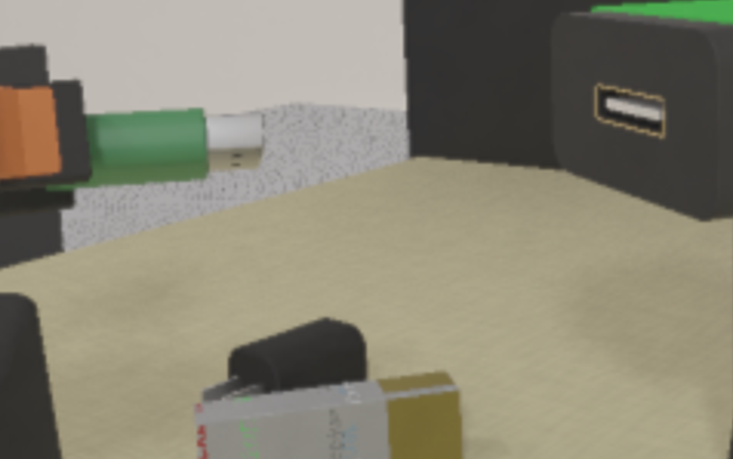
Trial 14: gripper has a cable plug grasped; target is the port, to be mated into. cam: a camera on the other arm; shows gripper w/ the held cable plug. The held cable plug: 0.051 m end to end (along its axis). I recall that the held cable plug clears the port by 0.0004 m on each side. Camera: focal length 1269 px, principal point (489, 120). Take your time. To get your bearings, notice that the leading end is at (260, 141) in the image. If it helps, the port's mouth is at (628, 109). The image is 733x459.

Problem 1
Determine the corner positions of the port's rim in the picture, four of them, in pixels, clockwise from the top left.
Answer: (596, 86), (663, 100), (663, 135), (597, 117)
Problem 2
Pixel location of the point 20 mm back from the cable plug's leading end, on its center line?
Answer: (168, 147)
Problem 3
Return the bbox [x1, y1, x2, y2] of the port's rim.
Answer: [596, 86, 663, 135]
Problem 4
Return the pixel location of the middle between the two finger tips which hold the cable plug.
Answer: (77, 149)
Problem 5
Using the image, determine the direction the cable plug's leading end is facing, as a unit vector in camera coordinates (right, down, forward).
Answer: [0.97, -0.06, 0.22]
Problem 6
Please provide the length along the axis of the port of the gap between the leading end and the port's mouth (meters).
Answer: 0.0926
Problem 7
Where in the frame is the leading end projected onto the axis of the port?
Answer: (262, 146)
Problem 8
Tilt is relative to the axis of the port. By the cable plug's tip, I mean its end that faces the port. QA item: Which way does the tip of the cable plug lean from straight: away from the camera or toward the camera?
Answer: The tip leans 10° toward the camera.
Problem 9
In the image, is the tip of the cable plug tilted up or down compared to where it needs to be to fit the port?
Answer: down
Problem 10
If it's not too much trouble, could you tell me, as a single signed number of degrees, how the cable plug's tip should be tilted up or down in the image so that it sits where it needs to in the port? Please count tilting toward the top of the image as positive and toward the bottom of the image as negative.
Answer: +2°
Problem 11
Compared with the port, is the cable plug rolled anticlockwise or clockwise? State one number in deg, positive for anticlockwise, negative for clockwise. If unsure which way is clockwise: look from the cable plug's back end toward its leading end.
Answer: +18
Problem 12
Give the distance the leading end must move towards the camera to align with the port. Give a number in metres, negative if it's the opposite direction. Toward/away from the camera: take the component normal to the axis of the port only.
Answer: +0.0012
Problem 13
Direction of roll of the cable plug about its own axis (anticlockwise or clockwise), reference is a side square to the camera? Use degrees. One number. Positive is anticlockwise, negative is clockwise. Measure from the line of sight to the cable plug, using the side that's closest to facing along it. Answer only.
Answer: +9
